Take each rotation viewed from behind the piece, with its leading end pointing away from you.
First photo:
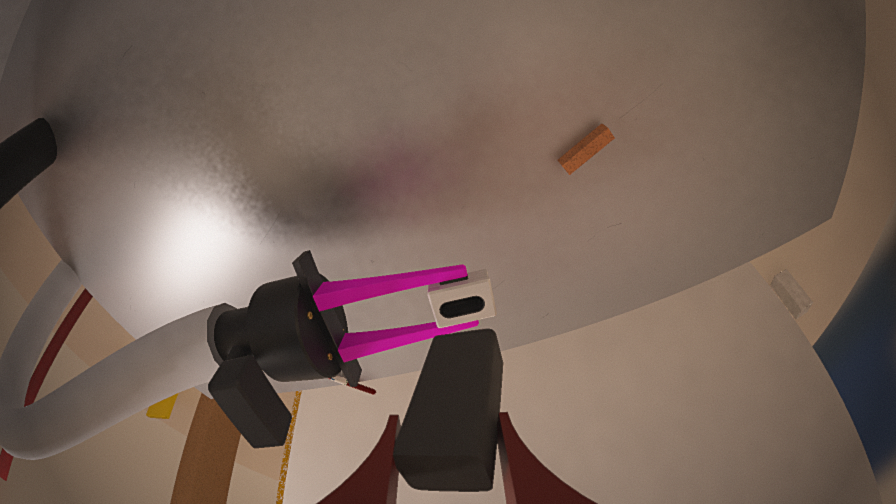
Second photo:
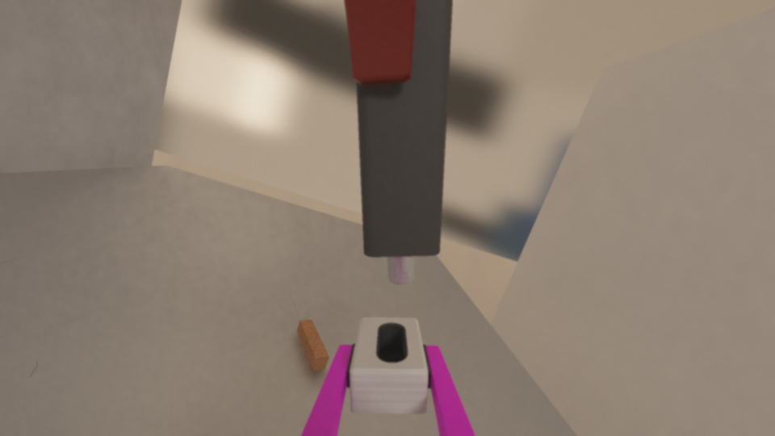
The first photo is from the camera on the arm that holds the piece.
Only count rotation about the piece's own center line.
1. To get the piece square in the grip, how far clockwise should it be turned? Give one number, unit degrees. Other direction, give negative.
15
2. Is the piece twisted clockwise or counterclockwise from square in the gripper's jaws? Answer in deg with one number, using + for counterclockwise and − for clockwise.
15
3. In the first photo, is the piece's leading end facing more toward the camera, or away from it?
away
